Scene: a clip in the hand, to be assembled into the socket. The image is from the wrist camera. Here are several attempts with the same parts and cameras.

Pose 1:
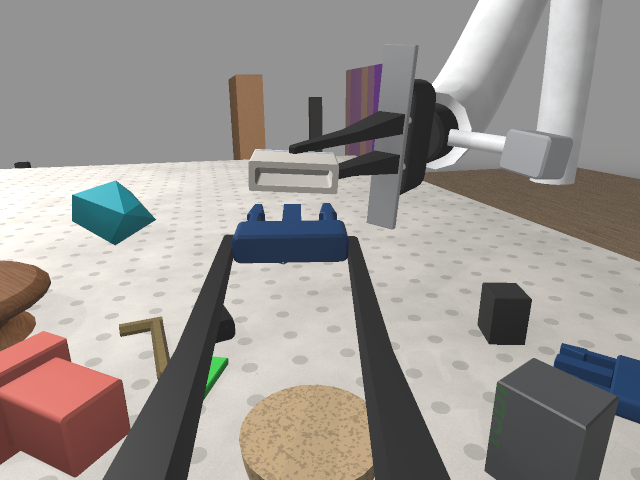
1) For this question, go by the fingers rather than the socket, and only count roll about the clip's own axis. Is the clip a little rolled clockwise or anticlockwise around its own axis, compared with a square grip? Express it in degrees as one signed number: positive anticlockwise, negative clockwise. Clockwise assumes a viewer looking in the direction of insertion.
+2

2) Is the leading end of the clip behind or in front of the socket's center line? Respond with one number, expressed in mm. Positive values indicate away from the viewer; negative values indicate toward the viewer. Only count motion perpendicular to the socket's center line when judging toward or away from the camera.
+7.5

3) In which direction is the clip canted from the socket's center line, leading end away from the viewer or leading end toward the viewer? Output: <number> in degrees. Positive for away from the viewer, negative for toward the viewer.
0

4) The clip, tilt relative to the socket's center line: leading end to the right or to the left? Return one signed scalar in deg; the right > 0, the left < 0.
0
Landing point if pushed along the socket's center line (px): [293, 192]

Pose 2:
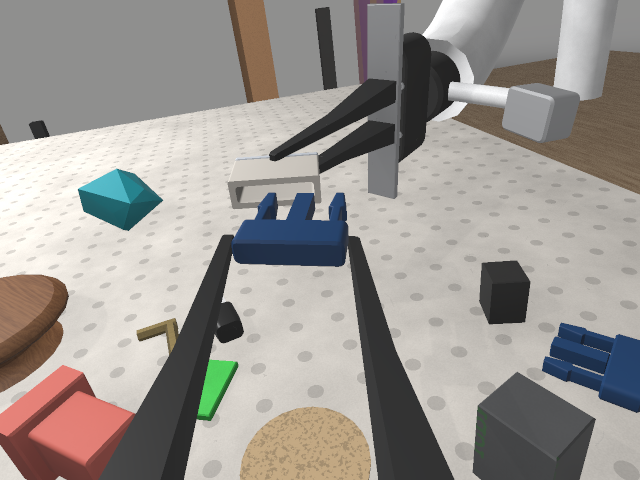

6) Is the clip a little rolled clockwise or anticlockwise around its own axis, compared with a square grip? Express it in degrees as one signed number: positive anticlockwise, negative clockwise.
+6

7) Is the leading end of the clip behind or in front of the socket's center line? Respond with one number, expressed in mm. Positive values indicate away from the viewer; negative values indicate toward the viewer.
-9.3

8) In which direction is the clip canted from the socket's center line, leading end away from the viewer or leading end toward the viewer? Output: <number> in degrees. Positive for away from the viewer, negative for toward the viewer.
-1

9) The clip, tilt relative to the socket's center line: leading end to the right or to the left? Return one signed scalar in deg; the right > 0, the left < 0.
+10
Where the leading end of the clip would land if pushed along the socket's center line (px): [306, 177]

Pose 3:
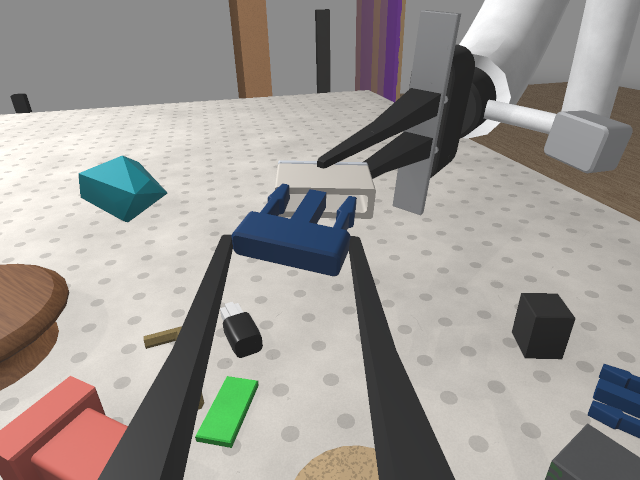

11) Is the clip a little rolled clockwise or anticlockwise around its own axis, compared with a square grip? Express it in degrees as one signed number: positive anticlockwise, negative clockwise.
+1

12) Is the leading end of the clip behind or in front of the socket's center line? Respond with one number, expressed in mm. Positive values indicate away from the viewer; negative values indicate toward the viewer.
-5.9

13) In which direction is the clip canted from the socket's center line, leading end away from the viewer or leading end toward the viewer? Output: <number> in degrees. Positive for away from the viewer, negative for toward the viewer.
-3

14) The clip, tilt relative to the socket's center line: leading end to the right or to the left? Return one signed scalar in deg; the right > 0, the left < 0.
+19
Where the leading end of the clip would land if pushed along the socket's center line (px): [317, 191]

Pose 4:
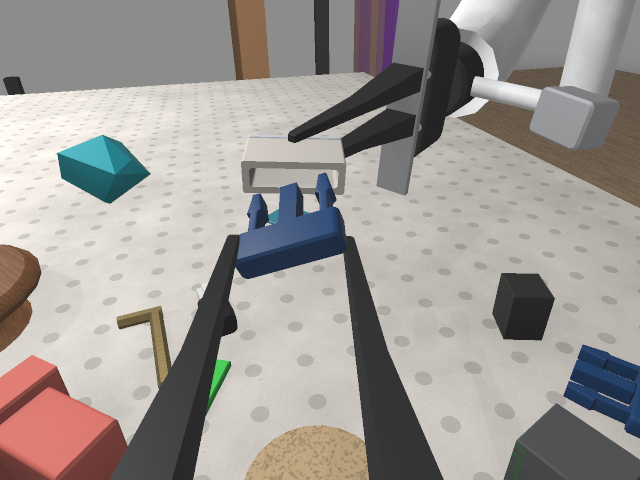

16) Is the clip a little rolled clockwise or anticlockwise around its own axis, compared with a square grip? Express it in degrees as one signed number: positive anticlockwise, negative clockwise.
+22

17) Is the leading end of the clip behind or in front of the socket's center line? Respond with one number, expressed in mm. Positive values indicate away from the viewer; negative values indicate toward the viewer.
+3.5

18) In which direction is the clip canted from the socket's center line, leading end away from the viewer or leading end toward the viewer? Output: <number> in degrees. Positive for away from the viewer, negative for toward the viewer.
-7

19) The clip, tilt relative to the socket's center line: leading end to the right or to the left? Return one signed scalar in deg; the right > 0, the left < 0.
-1
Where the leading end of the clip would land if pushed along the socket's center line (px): [292, 185]

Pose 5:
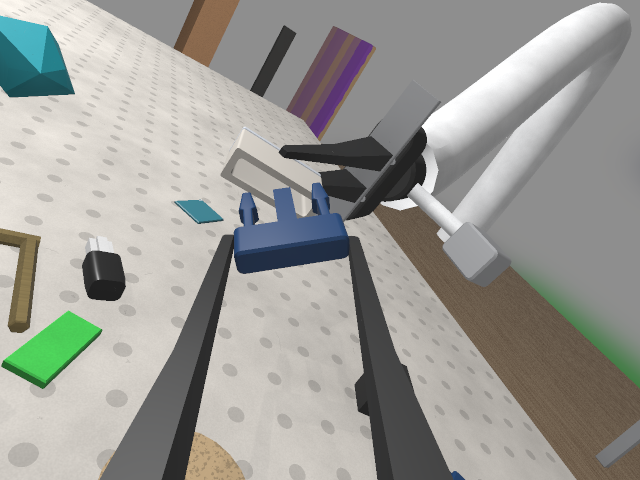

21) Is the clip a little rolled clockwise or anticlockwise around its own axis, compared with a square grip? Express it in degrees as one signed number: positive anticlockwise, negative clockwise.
+6

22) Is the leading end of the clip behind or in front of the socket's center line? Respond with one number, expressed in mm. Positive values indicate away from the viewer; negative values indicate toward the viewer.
+1.2

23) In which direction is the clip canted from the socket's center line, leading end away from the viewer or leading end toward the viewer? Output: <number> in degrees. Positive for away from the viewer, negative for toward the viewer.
-6

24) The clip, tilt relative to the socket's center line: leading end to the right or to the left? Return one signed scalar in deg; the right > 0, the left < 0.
-7
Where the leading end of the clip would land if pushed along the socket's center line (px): [282, 191]

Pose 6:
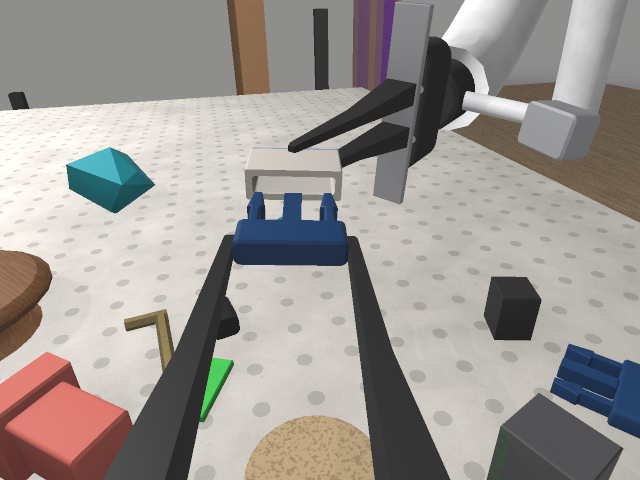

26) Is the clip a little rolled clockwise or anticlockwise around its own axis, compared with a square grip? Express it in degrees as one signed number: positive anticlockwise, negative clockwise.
0

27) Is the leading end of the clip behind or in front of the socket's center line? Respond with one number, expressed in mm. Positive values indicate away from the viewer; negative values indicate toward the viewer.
0.0

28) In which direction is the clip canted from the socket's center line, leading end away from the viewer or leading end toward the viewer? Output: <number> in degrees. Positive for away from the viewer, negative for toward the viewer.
0

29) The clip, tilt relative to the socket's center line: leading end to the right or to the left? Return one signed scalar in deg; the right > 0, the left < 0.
0
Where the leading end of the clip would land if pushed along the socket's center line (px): [293, 185]

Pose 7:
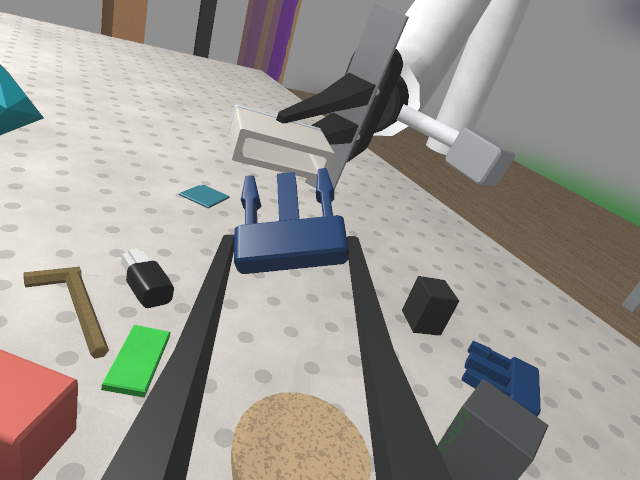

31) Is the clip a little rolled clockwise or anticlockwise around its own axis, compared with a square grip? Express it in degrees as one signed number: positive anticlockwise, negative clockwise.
+5

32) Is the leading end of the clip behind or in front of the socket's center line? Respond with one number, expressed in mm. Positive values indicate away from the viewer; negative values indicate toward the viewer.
+0.4

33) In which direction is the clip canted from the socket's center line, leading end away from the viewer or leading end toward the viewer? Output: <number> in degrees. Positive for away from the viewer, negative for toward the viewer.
-17

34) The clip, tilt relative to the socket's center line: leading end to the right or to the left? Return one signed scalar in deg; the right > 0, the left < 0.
+12
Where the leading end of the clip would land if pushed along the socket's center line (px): [280, 159]

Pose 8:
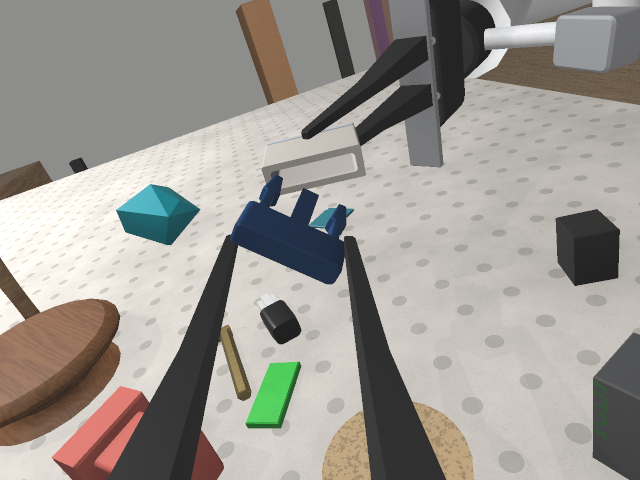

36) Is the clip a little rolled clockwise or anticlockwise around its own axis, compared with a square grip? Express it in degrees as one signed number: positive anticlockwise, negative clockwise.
-21

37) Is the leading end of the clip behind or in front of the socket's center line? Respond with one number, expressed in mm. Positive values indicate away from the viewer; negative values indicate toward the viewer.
+7.1

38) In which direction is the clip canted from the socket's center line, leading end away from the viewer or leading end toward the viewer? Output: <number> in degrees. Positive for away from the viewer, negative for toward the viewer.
-3

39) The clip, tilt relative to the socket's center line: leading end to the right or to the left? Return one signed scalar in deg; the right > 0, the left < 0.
+12
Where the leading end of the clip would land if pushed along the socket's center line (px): [307, 186]
